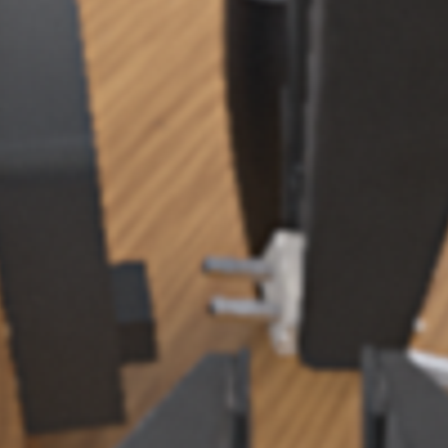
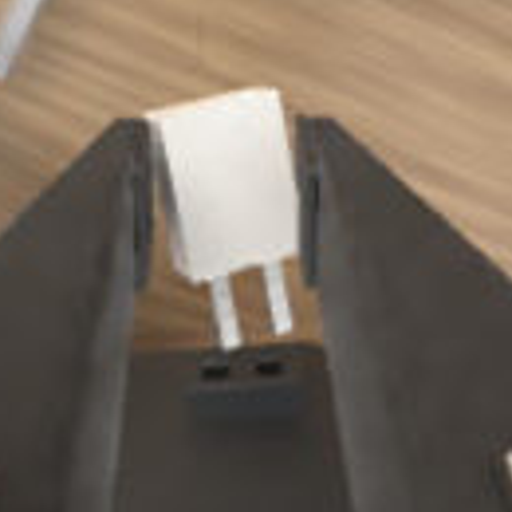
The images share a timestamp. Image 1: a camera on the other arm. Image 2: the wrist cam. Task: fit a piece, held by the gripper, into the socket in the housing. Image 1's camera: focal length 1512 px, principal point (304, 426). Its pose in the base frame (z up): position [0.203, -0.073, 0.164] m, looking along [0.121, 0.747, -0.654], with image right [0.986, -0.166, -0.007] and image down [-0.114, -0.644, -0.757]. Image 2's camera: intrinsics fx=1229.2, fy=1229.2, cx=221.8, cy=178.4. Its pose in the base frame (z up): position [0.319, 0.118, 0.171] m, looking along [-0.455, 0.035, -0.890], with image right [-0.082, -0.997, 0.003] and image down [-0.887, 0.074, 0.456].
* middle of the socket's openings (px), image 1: (153, 309)
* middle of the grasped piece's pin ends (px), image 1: (208, 287)
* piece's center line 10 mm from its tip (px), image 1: (267, 292)
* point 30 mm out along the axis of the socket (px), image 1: (337, 290)
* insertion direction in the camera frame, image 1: [-0.99, 0.11, -0.12]
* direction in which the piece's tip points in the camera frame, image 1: [-0.92, -0.03, -0.39]
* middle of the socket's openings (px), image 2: (242, 368)
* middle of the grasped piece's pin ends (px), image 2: (255, 337)
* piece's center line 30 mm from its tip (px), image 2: (215, 133)
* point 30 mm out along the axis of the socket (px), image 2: (226, 191)
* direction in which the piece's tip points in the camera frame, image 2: [0.19, 0.97, 0.18]
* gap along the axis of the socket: 8.8 mm
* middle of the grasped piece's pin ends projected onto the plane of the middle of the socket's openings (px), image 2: (260, 387)
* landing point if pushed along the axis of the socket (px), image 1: (152, 293)

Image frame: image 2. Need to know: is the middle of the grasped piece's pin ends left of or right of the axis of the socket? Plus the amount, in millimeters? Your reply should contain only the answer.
right, 2.3 mm

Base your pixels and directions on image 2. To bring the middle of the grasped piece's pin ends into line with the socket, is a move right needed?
no

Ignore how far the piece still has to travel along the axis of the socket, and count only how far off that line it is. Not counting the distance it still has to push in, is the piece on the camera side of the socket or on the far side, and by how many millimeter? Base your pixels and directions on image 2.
On the camera side, 5.0 mm.

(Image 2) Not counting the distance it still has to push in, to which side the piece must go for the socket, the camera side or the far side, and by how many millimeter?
To the far side, 5.0 mm.

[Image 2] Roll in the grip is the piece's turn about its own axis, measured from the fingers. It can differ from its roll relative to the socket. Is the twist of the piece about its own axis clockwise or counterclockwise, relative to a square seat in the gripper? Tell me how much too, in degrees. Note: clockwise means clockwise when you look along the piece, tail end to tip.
counterclockwise, 18 degrees

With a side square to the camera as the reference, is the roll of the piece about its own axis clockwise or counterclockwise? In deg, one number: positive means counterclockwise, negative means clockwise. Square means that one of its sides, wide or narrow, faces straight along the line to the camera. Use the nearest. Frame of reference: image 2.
+17

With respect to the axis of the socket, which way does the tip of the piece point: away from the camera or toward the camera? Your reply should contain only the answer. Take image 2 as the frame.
toward

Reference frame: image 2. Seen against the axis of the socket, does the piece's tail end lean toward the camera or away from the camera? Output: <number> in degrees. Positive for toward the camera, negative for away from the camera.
-17

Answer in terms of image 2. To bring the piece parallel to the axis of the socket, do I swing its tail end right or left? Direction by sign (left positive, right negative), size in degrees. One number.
-6

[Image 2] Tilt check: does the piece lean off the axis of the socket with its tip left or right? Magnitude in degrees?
right, 6 degrees

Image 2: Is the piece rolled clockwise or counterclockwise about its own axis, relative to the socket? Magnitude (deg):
counterclockwise, 21 degrees

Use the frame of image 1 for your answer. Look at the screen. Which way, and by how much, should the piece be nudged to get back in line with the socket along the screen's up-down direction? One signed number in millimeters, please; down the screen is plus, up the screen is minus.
+2.6 mm

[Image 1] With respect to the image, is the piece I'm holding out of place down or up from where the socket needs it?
up
